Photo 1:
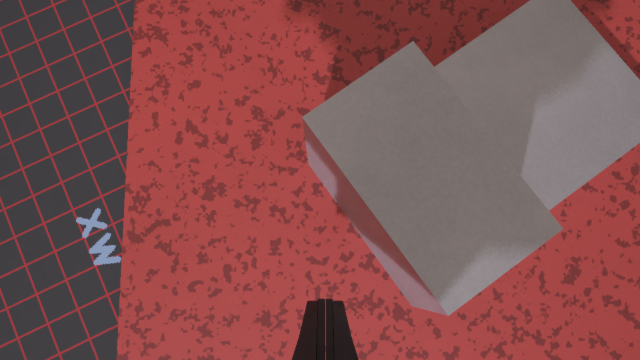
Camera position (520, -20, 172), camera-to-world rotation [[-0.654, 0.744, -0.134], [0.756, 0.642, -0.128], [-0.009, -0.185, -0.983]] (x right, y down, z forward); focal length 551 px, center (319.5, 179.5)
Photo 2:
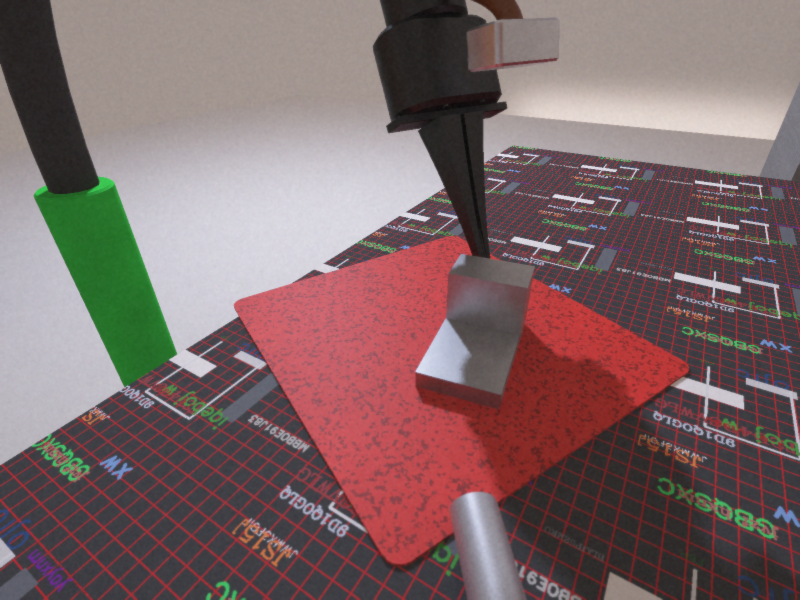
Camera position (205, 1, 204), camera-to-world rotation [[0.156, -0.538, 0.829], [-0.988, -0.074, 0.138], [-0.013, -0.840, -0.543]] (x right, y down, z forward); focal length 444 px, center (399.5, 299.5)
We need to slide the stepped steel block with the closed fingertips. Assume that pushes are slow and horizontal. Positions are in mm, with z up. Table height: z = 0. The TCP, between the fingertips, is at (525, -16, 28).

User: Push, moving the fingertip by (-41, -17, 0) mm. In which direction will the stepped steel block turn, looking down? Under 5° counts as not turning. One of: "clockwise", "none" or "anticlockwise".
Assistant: clockwise
